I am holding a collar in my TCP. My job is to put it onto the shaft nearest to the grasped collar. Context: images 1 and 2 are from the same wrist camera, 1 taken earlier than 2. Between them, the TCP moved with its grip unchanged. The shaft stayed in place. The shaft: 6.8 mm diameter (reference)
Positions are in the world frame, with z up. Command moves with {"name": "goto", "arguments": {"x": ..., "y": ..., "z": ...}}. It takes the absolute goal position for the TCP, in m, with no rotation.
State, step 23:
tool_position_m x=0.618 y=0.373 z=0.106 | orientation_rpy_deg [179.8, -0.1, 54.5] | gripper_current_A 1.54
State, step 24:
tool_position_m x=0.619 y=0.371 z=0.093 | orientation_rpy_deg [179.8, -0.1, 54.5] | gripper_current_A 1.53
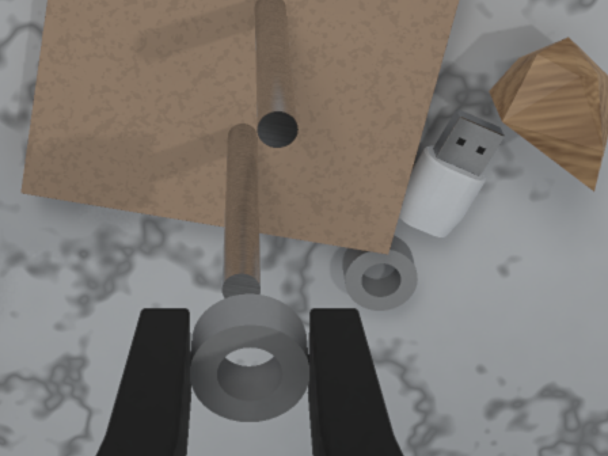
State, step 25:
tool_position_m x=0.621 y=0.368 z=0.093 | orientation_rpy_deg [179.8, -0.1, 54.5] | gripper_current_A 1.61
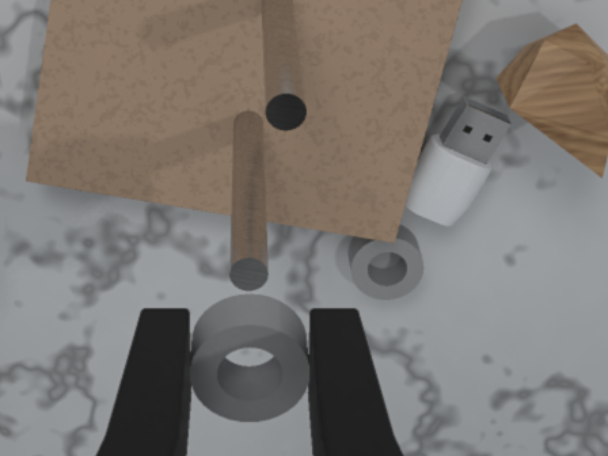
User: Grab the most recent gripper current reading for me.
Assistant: 1.61 A
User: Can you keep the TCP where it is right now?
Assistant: {"name": "goto", "arguments": {"x": 0.621, "y": 0.368, "z": 0.093}}
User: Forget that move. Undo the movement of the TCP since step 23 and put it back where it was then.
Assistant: {"name": "goto", "arguments": {"x": 0.618, "y": 0.373, "z": 0.106}}
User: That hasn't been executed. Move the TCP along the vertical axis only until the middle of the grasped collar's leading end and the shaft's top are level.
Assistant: {"name": "goto", "arguments": {"x": 0.621, "y": 0.368, "z": 0.073}}
